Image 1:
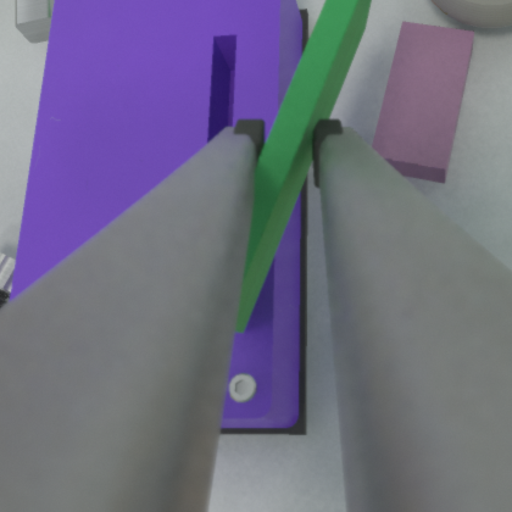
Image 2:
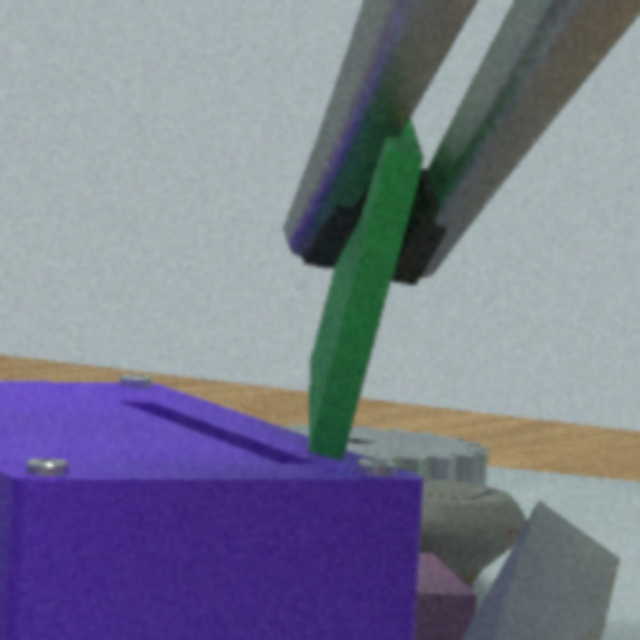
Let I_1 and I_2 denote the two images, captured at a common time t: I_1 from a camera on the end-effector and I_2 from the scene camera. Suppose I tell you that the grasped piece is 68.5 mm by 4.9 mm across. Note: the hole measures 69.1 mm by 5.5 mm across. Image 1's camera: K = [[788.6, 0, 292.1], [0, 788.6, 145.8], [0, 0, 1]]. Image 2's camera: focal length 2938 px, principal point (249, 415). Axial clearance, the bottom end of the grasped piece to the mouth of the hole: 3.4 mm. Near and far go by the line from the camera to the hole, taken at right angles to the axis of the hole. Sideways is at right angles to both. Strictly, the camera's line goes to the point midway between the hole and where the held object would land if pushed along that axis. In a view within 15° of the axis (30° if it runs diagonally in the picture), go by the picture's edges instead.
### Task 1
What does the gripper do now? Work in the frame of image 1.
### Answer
Tilt the grasped piece's upper end 3° left and 12° to the far side, pivoting on its bottom. Roll it 22° counterclockwise, as seen from its upper end. Move the grasped piece 14.8 mm left and 9.2 mm to the far side. Then guide it straight in.

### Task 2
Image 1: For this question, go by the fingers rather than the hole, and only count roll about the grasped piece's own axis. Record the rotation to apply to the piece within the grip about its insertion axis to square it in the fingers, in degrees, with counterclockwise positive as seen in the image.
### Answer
+22°

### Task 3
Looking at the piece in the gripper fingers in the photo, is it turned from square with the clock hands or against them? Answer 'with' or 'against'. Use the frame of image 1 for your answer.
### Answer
with
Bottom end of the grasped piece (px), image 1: (296, 169)
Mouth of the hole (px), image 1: (217, 176)
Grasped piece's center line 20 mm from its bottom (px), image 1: (296, 146)
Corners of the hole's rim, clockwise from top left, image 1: (213, 36), (236, 34), (223, 341), (195, 341)
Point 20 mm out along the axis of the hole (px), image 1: (191, 140)
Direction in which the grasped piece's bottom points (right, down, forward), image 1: [0.01, 0.24, 0.97]
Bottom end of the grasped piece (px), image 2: (324, 408)
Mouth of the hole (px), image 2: (210, 430)
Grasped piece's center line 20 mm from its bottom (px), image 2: (359, 277)
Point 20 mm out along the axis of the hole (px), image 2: (217, 292)
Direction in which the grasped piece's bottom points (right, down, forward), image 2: [-0.25, 0.95, 0.19]
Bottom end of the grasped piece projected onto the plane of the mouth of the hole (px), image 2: (323, 431)
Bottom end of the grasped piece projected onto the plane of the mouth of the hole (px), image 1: (298, 175)
